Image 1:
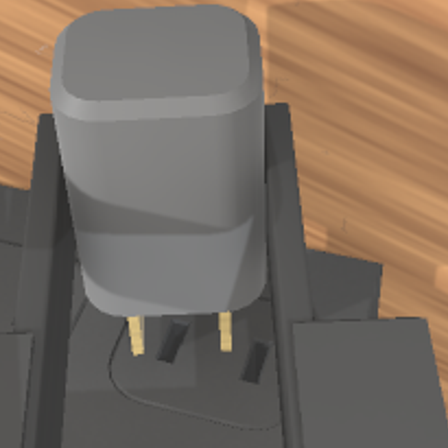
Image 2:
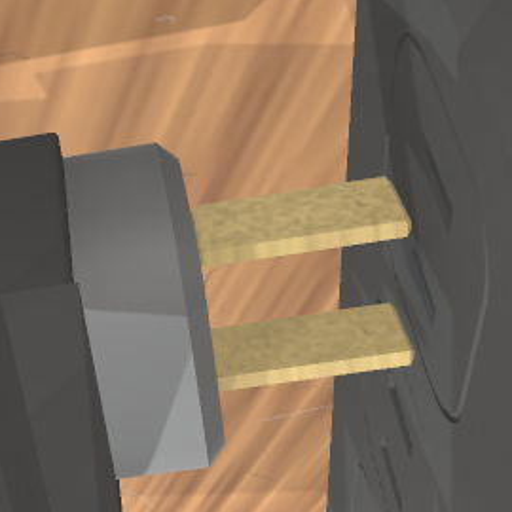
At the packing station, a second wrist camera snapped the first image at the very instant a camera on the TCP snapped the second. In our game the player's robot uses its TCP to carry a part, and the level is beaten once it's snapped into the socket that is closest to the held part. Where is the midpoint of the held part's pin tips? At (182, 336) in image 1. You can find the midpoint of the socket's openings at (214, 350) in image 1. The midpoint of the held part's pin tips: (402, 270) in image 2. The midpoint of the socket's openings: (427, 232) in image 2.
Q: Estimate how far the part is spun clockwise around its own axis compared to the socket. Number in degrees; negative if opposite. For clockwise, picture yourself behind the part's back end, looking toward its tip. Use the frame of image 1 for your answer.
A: -19
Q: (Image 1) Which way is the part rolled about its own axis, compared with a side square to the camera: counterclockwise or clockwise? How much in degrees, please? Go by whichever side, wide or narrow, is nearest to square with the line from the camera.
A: Clockwise, 4°
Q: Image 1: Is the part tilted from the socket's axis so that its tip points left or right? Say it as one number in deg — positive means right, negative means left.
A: 0
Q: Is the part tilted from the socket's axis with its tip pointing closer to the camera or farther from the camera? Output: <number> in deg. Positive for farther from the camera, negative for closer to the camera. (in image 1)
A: 0
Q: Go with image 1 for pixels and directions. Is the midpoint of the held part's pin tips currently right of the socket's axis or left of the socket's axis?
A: Left
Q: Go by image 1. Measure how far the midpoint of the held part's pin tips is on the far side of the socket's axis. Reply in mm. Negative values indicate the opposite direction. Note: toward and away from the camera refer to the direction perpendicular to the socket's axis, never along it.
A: 1.8
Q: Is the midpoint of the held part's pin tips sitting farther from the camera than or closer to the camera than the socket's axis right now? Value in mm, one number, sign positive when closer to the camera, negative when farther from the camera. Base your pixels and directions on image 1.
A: -1.8
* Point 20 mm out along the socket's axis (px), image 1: (209, 260)
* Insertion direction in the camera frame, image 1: [0.06, 0.72, 0.69]
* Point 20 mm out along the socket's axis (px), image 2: (166, 272)
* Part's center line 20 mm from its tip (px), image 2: (152, 307)
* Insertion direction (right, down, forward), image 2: [0.98, -0.16, -0.10]
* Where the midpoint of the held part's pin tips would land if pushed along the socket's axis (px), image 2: (421, 268)
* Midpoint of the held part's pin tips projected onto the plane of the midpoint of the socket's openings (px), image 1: (182, 342)
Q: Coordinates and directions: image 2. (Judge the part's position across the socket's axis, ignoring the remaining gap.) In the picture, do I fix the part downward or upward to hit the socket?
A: Fix it upward in the picture.
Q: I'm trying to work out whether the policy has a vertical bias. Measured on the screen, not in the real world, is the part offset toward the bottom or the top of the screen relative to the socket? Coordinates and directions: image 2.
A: Bottom
